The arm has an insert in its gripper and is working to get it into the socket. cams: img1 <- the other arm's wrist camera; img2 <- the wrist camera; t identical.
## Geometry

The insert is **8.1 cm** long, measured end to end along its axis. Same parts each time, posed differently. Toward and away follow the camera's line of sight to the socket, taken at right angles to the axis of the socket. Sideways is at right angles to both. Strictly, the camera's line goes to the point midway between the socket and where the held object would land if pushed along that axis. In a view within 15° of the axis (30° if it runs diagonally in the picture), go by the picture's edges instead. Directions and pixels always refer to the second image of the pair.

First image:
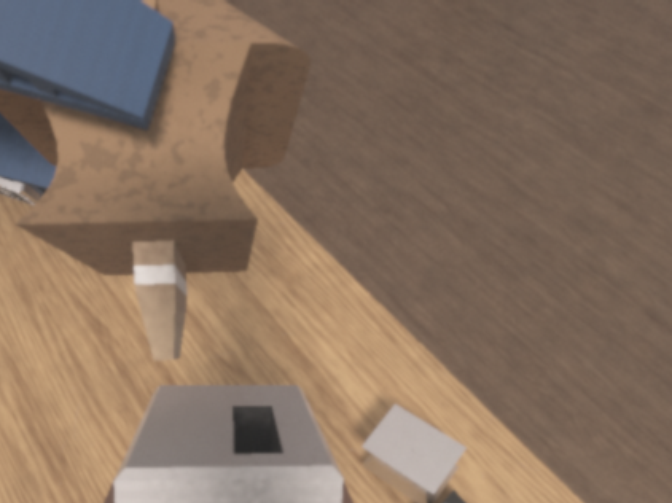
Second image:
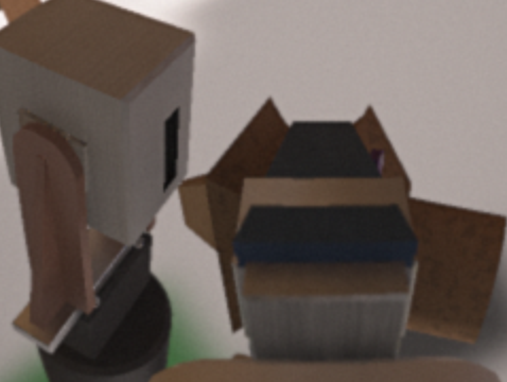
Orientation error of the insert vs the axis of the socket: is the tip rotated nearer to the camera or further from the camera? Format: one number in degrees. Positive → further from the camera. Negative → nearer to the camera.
10
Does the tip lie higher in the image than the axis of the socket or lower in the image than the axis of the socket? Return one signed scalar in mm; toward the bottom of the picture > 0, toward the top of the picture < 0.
12.3
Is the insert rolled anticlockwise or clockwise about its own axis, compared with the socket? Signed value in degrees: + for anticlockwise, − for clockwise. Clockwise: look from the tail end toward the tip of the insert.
0
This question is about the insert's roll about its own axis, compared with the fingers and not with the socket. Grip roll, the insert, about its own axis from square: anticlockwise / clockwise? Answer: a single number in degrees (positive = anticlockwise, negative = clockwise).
0
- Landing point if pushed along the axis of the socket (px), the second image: [142, 184]

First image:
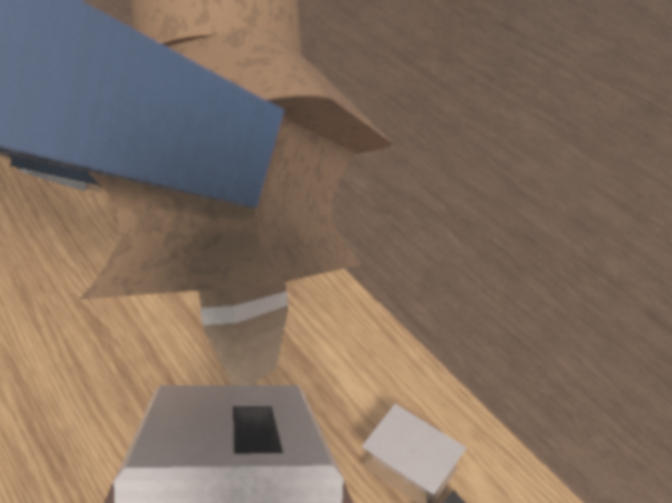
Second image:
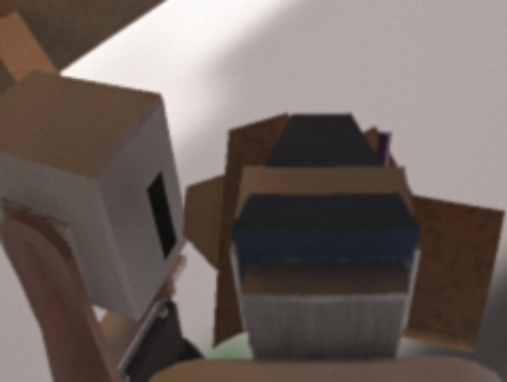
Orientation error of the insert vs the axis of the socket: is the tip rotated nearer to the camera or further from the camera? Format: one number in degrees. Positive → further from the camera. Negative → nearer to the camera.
6
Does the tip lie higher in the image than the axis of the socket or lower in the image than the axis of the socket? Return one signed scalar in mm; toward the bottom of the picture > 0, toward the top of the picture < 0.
-3.9
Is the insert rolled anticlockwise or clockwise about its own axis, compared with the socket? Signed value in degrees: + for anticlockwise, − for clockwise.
-25
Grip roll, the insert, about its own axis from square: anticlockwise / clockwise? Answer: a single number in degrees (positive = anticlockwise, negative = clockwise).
-25
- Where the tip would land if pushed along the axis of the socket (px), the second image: [160, 202]

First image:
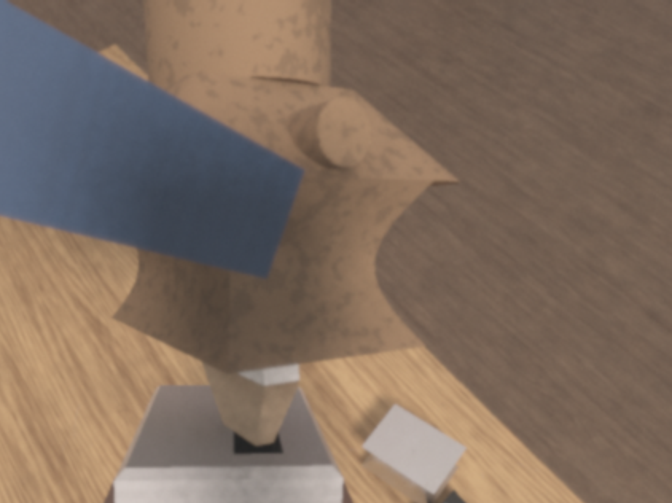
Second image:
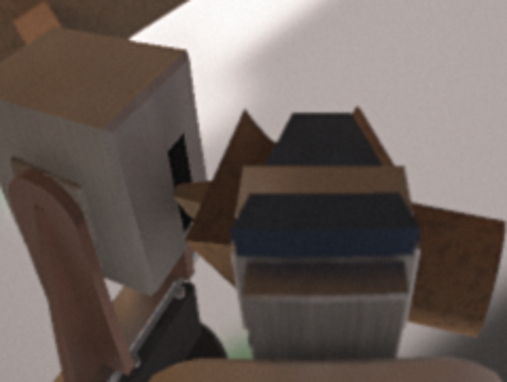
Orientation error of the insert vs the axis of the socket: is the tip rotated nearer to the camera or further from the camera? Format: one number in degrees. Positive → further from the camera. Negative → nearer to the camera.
1
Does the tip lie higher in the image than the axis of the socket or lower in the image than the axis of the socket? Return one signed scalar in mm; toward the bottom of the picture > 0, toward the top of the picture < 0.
4.2
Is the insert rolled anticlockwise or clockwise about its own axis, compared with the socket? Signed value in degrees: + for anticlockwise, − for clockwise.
25
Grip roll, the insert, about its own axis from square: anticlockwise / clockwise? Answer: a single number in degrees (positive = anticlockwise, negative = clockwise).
25
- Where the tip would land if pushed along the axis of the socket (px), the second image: [183, 200]

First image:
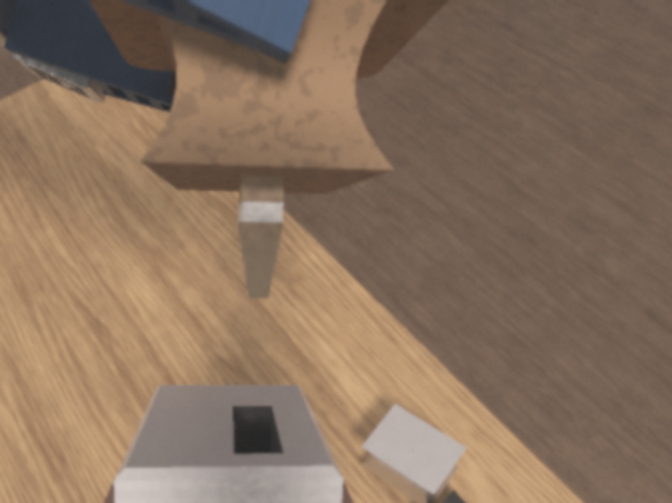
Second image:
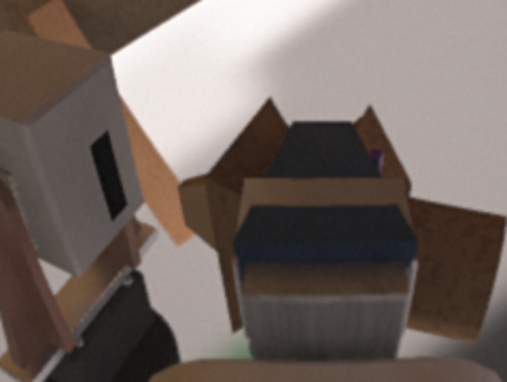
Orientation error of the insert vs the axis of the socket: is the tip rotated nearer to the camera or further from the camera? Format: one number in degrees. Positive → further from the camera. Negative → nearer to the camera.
0
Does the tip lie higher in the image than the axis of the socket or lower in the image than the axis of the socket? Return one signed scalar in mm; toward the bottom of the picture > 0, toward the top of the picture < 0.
0.0
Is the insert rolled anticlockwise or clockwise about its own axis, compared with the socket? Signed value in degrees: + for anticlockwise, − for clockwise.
0
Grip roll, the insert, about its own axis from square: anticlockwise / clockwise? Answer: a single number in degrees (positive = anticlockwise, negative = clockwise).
0
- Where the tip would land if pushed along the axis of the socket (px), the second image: [109, 177]
